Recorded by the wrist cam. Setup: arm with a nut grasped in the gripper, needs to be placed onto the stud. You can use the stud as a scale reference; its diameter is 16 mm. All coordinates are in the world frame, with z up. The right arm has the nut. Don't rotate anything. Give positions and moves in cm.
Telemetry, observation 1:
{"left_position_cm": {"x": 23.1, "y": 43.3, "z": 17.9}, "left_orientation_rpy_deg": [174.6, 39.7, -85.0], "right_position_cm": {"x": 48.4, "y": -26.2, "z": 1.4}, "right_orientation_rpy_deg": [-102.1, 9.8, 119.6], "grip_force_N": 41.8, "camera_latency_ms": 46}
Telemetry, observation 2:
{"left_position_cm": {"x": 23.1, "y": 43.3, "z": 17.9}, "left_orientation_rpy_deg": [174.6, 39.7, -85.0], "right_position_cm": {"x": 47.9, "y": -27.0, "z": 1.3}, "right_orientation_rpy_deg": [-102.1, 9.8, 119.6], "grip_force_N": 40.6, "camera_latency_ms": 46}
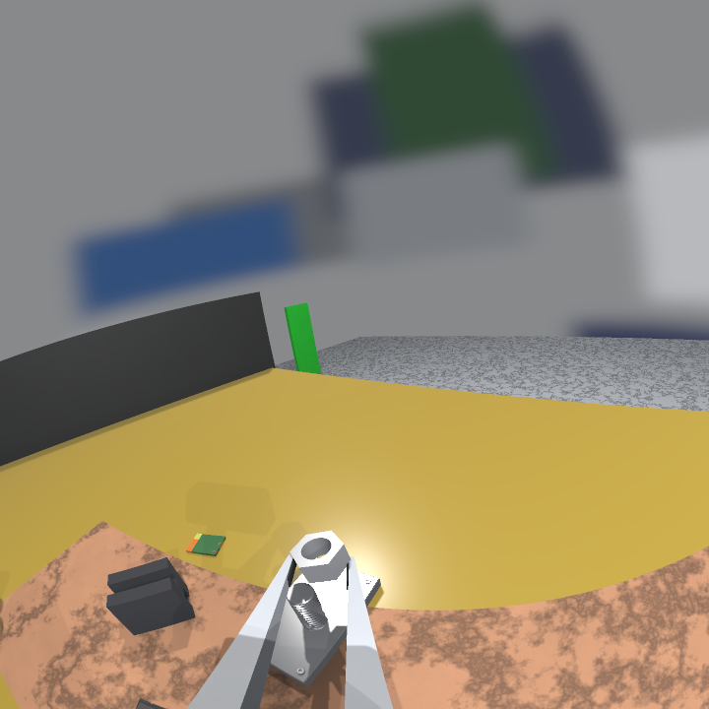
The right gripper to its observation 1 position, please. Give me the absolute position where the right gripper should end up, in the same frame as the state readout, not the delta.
{"x": 48.4, "y": -26.2, "z": 1.4}

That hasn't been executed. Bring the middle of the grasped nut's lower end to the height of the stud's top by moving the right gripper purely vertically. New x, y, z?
{"x": 47.9, "y": -27.0, "z": 0.5}
